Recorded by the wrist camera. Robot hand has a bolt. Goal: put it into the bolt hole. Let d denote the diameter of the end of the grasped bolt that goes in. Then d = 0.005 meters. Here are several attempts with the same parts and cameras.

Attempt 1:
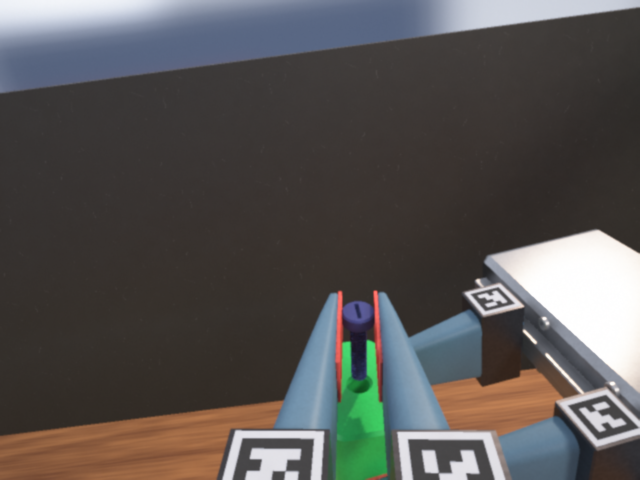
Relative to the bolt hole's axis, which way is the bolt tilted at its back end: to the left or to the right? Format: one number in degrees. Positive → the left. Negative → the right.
-4
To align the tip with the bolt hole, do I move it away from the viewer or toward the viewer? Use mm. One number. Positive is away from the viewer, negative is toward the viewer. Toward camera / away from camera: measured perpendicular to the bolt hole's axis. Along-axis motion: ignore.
-2.3
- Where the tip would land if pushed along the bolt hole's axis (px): (359, 377)

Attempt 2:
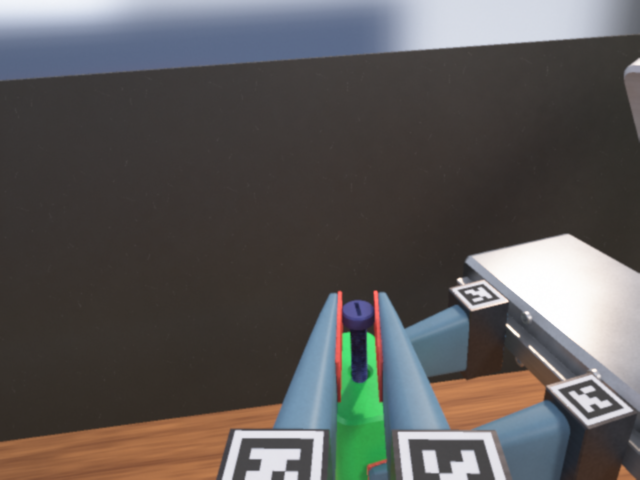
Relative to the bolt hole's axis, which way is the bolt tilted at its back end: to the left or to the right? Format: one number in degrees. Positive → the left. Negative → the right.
0
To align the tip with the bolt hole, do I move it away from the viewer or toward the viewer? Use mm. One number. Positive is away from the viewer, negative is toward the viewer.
3.0
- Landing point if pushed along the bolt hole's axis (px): (359, 378)

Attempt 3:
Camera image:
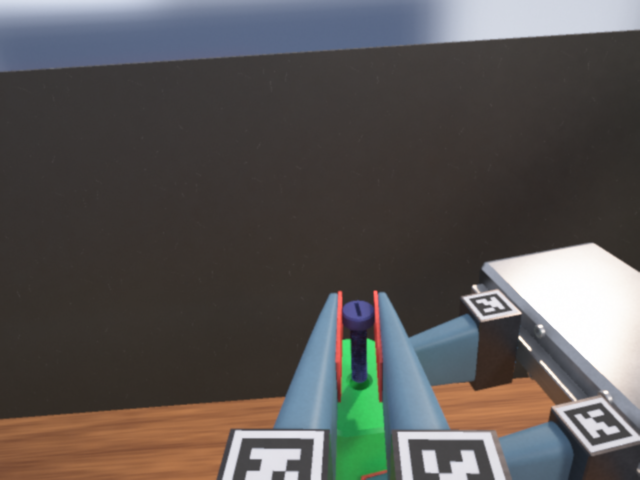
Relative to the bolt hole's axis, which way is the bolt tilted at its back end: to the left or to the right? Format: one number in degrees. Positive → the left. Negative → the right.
0
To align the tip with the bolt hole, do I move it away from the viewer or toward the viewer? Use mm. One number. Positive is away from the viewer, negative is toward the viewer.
0.0
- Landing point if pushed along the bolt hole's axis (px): (359, 380)

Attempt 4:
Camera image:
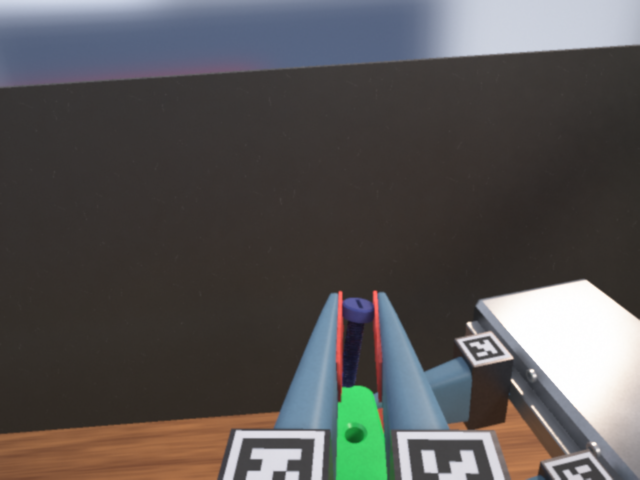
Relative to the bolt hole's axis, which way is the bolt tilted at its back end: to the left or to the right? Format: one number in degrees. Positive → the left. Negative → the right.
-10
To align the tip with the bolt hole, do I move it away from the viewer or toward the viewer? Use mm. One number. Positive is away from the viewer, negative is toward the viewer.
-0.1
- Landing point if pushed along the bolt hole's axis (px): (348, 432)

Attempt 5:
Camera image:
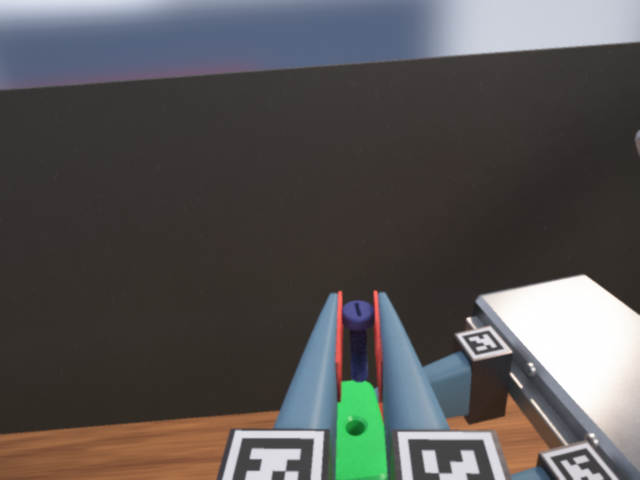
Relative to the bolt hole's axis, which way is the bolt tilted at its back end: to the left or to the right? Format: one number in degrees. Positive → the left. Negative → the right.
0
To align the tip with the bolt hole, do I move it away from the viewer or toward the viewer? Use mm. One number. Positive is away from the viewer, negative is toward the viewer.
-2.4
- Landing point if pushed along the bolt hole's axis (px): (360, 419)

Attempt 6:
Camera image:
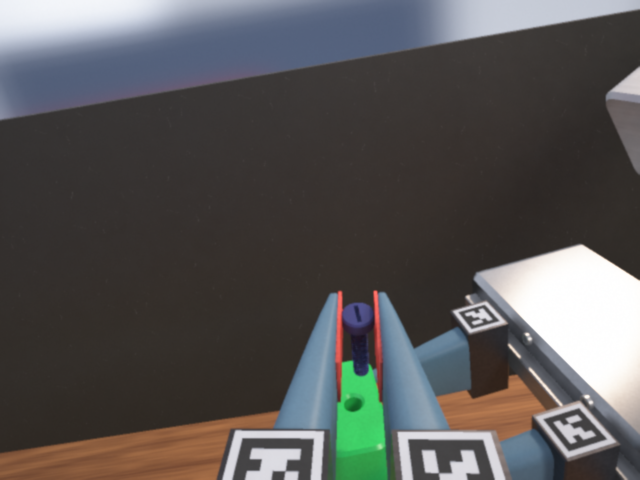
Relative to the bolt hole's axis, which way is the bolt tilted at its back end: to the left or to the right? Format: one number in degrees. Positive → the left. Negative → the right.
-3
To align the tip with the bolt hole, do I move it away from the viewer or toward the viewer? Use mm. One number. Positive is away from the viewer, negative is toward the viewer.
1.9
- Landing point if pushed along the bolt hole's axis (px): (366, 404)

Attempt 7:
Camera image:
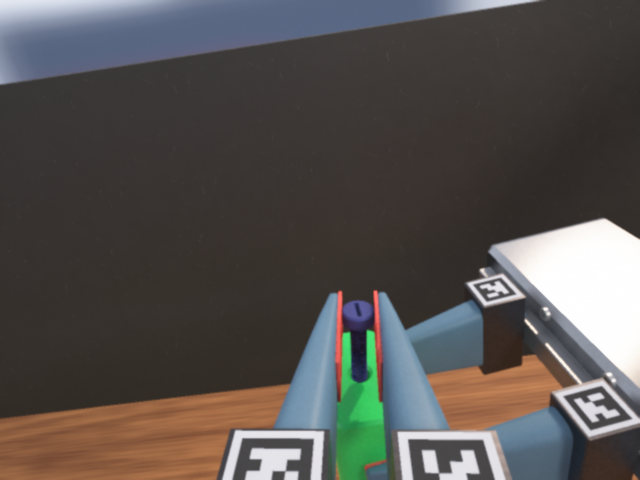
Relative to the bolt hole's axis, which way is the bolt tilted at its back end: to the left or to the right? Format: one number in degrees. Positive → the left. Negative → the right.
-5
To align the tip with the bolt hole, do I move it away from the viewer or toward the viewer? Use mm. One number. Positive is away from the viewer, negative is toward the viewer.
3.7
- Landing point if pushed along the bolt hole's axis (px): (360, 382)

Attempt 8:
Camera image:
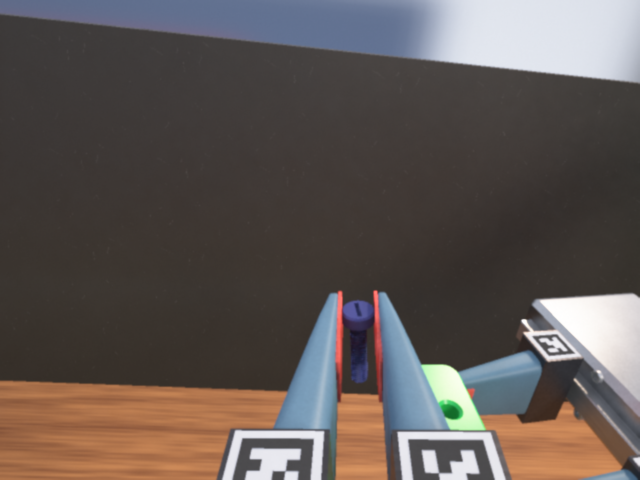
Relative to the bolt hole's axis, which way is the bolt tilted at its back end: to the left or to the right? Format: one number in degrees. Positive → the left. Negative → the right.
9
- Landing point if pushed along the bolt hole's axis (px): (355, 398)
